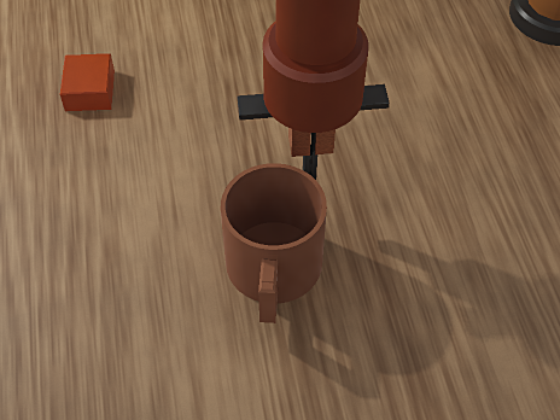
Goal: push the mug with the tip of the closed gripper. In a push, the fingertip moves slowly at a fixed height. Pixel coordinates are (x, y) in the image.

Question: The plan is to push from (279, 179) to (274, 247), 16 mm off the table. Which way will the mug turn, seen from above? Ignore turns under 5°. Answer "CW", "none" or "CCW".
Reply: none
